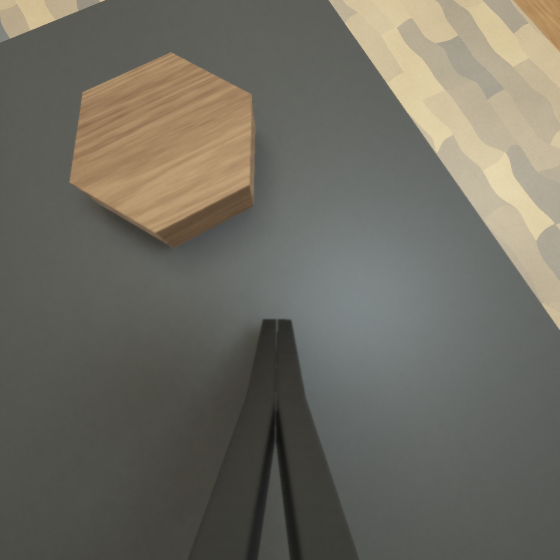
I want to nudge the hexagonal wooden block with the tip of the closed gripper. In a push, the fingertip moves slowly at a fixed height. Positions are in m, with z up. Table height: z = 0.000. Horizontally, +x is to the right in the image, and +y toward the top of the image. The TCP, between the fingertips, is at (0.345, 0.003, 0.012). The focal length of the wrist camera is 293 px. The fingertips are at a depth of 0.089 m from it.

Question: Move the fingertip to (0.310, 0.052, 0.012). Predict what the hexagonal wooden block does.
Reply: It slides, and turns clockwise by about 10° (seen from above).

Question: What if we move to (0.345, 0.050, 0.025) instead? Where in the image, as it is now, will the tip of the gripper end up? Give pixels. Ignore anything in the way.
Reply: (277, 174)

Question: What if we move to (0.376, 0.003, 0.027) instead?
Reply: (398, 341)

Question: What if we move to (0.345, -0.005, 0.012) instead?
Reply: (276, 366)

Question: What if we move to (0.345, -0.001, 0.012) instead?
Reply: (276, 354)
